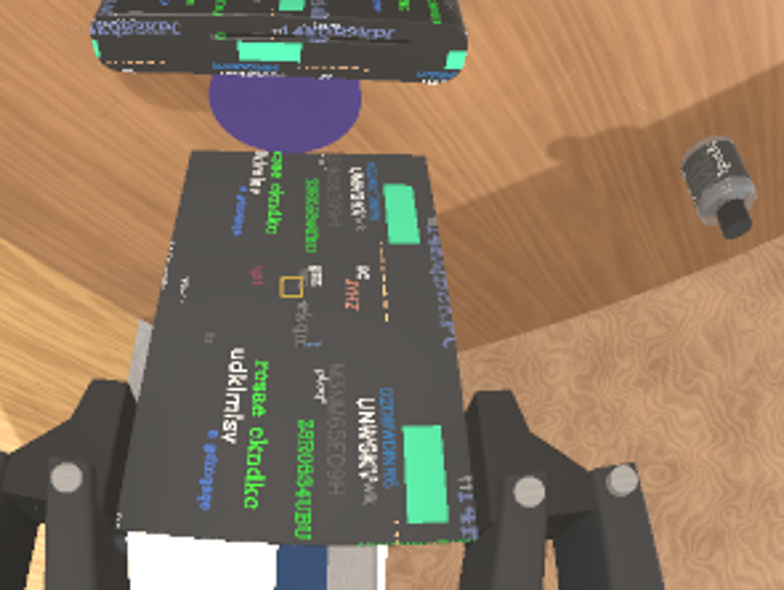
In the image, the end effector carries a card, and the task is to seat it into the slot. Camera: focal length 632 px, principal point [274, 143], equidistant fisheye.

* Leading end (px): [308, 153]
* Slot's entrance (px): [309, 38]
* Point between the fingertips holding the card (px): [300, 415]
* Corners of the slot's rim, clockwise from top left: [215, 33], [404, 41], [403, 44], [215, 37]
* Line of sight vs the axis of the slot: 38 degrees
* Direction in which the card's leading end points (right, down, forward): [0.05, -0.65, 0.76]
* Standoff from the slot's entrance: 41 mm
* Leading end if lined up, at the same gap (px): [304, 150]
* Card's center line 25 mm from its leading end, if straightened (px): [304, 245]
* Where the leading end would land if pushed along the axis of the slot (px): [312, 41]
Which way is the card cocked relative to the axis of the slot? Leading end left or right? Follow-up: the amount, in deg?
1 degree left
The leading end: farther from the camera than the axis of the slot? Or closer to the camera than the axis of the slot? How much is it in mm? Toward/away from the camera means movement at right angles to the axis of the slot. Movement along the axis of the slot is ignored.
1 mm farther
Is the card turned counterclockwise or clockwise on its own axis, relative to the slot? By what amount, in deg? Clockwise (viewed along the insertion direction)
1 degree counterclockwise
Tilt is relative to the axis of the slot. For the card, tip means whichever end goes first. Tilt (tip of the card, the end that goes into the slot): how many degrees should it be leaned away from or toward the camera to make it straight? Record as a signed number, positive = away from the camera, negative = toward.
-7°
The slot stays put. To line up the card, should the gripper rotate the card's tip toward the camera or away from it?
Rotate the tip 7° toward the camera.
